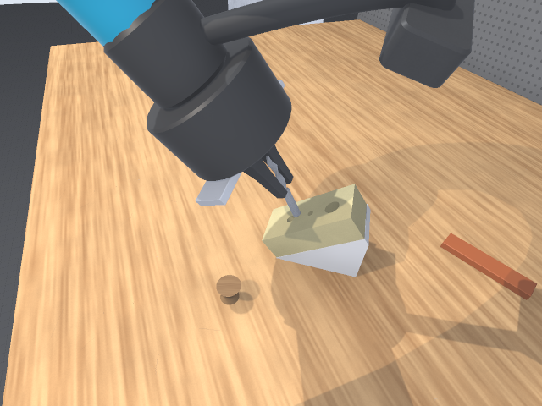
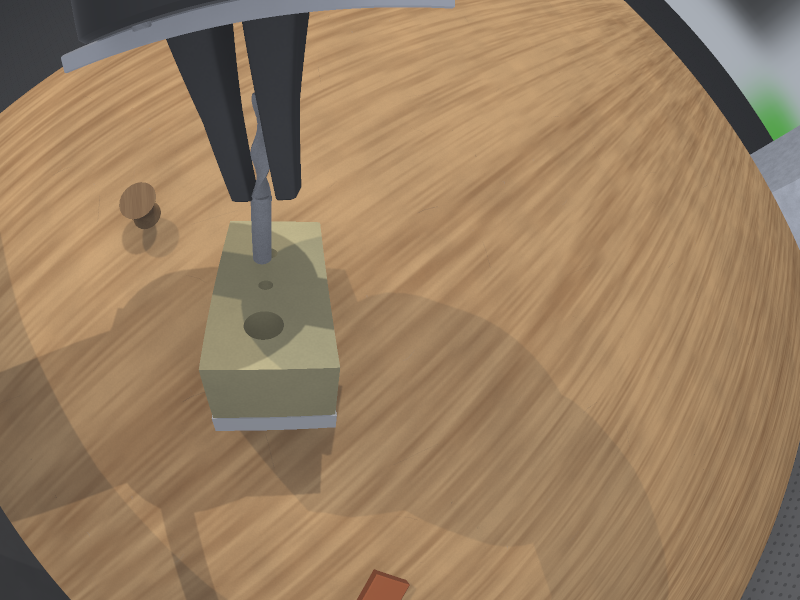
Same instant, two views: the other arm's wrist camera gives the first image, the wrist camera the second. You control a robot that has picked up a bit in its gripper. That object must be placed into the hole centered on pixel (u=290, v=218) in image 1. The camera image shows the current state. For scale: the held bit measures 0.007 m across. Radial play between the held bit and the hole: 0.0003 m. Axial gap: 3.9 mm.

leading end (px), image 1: [297, 214]
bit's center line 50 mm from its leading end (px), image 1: [274, 168]
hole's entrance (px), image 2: [268, 253]
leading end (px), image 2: [262, 259]
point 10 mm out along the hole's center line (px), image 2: [267, 231]
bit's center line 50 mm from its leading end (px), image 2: [262, 135]
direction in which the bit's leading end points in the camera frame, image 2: [-0.23, 0.66, 0.72]
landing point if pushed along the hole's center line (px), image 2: [262, 267]
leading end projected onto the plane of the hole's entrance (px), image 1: [299, 217]

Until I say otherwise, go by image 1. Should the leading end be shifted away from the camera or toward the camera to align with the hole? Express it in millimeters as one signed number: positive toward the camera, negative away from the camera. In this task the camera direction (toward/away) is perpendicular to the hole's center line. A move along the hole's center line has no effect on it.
-7

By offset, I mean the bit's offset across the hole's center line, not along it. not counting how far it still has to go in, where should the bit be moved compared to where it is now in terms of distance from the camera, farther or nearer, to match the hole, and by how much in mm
farther, 7 mm

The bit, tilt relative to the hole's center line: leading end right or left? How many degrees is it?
left, 8°

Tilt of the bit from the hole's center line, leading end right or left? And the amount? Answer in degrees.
left, 8°

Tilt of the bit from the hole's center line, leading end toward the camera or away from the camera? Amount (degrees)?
away, 6°

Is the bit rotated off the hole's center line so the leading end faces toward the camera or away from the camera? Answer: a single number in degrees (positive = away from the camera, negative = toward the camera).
6
